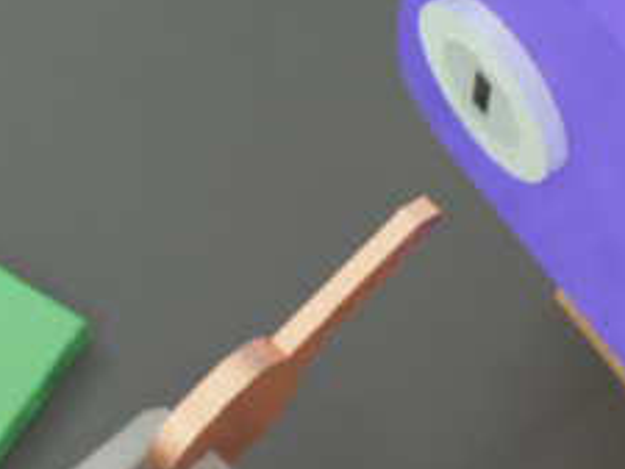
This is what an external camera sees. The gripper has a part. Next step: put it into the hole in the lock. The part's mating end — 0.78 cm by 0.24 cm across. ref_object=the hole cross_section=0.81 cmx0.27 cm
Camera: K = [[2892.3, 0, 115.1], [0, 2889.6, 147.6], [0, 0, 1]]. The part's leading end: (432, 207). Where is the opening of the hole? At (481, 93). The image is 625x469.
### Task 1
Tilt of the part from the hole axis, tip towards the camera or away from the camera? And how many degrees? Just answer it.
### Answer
Towards, 6°
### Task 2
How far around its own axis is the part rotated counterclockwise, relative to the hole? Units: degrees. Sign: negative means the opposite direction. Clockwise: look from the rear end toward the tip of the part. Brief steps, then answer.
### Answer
Across its tip, its midline runs from (424, 200) to (440, 214)
Matched to the hole, that would run from (424, 200) to (440, 214)
So it's rolled about 0°
=> 0
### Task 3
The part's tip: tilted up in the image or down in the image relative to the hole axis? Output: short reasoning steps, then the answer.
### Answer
Tip at (432, 207)
30 mm back along its center line: (234, 407)
If it were straight, that would be at (200, 357)
The difference has a component of 60.9 px down in the image
At about 9.57 px/mm, that's 60.9 / 9.57 = 6.4 mm
Its rear end leans asin(6.4 / 30) = 12° that way, so its tip points up in the image
=> Up
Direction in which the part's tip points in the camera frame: [0.71, -0.70, 0.11]
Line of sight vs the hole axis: 71°
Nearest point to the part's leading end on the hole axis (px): (394, 148)
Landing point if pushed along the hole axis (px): (519, 151)
